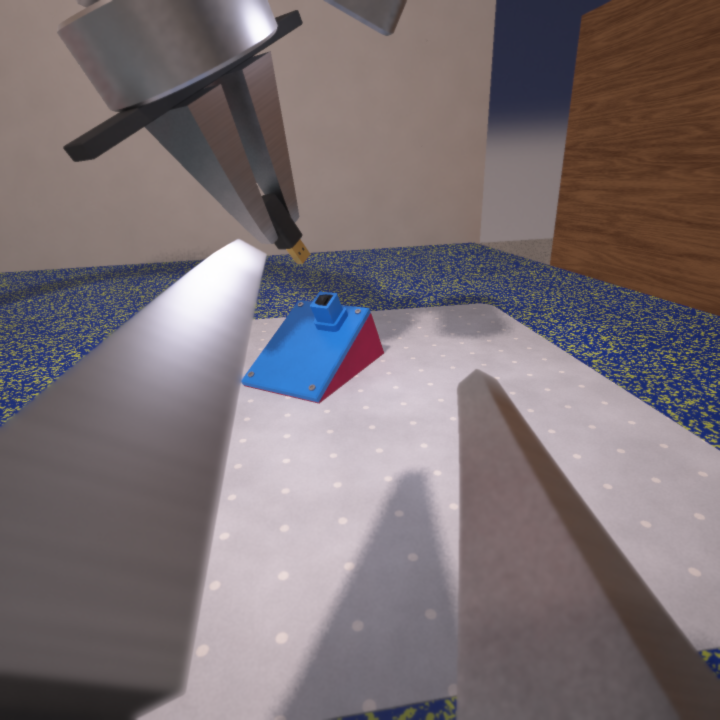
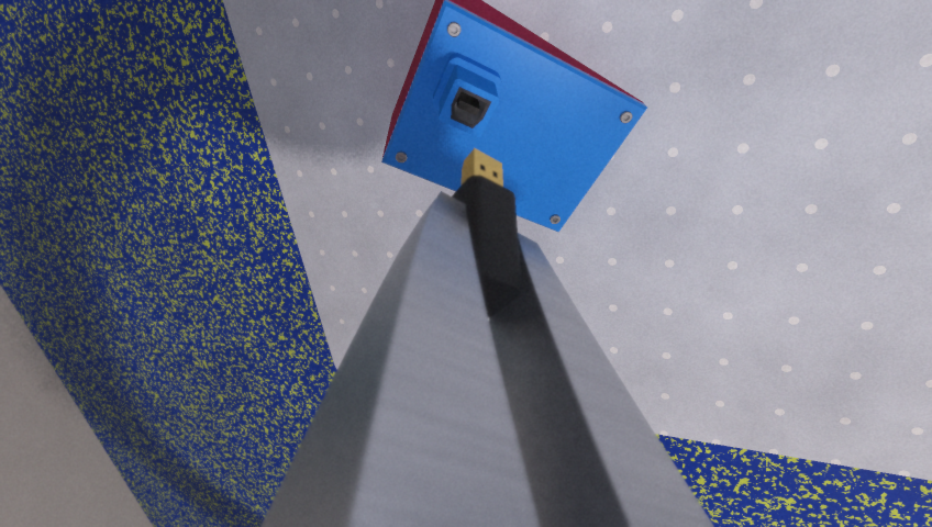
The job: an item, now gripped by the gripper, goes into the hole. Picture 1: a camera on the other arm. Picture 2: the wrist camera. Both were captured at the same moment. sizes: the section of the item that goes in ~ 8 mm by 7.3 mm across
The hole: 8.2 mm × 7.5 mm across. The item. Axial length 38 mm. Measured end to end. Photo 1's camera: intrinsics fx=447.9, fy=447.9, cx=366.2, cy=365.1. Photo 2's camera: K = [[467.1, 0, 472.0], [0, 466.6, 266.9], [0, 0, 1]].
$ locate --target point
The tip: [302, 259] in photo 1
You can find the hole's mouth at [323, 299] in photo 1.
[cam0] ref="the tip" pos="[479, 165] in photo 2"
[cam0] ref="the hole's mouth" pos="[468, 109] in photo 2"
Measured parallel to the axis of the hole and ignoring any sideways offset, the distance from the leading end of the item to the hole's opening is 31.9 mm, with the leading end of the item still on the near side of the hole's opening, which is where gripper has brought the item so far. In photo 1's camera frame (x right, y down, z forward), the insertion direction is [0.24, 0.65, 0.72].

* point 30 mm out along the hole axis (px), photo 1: [306, 259]
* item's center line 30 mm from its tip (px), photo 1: [271, 214]
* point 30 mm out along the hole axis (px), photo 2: [473, 155]
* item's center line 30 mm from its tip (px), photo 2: [480, 263]
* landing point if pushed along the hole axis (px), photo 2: [473, 114]
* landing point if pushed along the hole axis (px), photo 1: [320, 301]
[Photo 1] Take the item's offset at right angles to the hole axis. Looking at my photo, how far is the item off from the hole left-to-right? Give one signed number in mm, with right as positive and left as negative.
-2.0 mm
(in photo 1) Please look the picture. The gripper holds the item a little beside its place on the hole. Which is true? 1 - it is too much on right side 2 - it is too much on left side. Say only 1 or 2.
2
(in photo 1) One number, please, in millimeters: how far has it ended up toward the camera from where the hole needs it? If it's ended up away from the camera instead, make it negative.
+1.0 mm
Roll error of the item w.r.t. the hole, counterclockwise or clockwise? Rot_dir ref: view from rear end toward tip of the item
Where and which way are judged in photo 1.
clockwise
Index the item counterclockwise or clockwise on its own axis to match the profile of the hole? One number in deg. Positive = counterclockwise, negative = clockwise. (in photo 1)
8
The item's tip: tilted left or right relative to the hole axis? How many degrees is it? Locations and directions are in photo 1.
right, 11°
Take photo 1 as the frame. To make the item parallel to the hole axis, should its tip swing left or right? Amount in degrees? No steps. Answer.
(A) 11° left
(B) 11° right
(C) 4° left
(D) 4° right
A
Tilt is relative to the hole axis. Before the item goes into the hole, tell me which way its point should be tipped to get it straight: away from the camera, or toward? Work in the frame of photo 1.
Away
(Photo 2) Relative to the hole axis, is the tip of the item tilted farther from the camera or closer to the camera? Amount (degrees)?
closer, 13°
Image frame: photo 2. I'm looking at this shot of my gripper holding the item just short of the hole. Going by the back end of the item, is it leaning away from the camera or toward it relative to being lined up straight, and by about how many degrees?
Away from the camera, 13°
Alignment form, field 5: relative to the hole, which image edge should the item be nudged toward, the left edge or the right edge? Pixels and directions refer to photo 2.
Left edge
